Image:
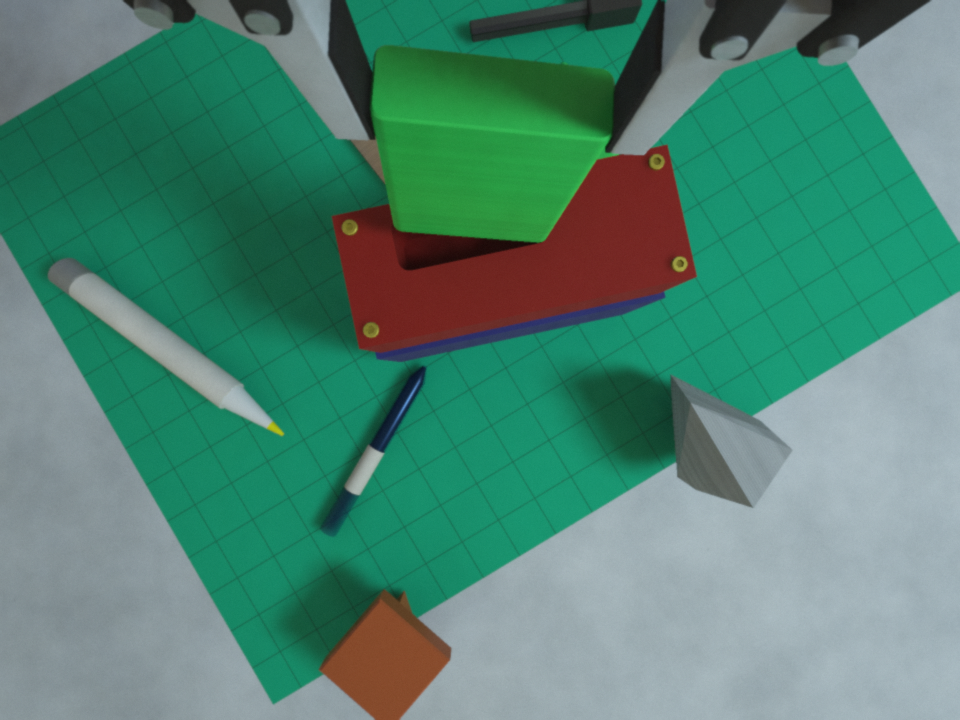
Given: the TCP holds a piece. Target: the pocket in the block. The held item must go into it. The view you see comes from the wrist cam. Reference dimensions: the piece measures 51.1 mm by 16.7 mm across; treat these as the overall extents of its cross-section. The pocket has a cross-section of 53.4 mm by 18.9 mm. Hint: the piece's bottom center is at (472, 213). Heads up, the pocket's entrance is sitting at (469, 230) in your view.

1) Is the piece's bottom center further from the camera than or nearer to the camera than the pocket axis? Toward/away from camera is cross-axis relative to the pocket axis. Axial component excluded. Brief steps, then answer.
Bottom at (472, 213), pocket at (469, 230)
Gap along the axis ≈ 7.2 mm
Pushed straight in, it lands at (472, 219)
Its miss has a component of 10.3 px further from the camera
Scale that way ≈ 2.87 px/mm
Offset = 10.3 / 2.87 = 3.6 mm
Answer: Further
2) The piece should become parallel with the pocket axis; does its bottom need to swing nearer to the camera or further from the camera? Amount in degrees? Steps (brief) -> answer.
Bottom at (472, 213)
50 mm back along its center line: (488, 129)
If it were straight, that would be at (468, 147)
The difference has a component of 16.6 px further from the camera
At about 4.22 px/mm, that's 16.6 / 4.22 = 3.9 mm
Its back end leans asin(3.9 / 50) = 4° that way, so its bottom points nearer to the camera
Answer: Further, 4°
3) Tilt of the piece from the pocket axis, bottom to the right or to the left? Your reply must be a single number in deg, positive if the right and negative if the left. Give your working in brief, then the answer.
Bottom at (472, 213)
50 mm back along its center line: (488, 129)
If it were straight, that would be at (468, 147)
The difference has a component of 21.7 px to the right
At about 4.26 px/mm, that's 21.7 / 4.26 = 5.1 mm
Its back end leans asin(5.1 / 50) = 6° that way, so its bottom points to the left
Answer: -6
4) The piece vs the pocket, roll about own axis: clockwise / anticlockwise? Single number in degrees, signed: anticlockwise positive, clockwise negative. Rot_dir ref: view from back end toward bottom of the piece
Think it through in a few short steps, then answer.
Across its bottom, its midline runs from (396, 206) to (546, 219)
Matched to the pocket, that would run from (397, 226) to (544, 200)
So it's rolled about 15° clockwise
Answer: -15
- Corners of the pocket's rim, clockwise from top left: (389, 219), (539, 187), (551, 240), (400, 272)
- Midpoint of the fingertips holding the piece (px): (491, 120)
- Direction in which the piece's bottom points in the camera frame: [-0.09, 0.11, 0.99]
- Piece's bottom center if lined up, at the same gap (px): (469, 224)
